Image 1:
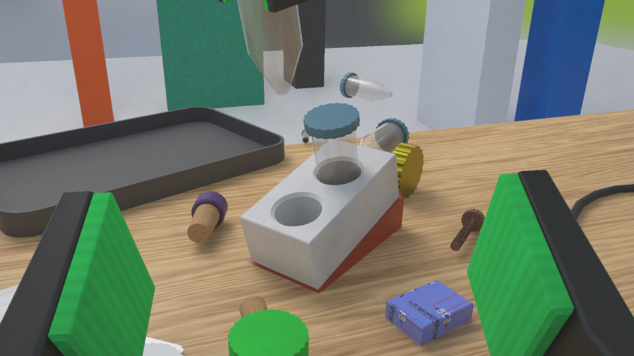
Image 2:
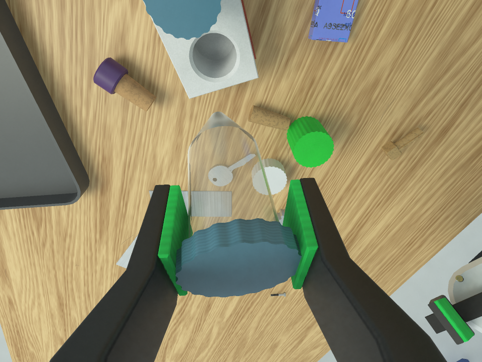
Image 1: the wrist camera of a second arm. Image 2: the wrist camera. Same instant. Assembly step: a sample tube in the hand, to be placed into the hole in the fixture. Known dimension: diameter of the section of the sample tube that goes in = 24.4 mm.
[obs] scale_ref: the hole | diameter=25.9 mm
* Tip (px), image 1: [282, 92]
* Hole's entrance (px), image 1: [297, 208]
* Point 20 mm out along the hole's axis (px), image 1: [291, 177]
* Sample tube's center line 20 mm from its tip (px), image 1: [275, 51]
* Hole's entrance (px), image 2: [214, 58]
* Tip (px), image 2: [218, 118]
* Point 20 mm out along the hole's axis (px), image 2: [215, 73]
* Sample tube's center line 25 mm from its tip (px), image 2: [224, 161]
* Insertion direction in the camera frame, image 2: [-0.09, -0.74, 0.67]
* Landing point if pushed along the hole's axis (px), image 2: [214, 50]
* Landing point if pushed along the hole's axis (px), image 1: [303, 205]
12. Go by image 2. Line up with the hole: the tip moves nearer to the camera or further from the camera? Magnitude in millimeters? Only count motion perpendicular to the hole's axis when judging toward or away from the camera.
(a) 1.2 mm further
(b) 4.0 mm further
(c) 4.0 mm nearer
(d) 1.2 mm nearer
b
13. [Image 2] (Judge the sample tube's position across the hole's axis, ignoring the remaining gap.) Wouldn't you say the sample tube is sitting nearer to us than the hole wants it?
Yes
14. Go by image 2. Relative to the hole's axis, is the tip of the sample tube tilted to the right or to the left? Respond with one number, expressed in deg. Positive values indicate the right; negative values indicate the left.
-3
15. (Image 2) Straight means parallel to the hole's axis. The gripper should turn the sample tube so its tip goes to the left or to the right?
So the tip goes to the right.
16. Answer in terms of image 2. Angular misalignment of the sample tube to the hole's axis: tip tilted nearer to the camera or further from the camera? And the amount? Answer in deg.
Nearer, 1 degree
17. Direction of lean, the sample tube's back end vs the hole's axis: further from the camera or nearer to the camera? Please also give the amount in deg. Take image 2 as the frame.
Further, 1 degree
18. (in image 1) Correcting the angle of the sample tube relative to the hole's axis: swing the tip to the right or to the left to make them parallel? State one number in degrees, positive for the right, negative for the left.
1
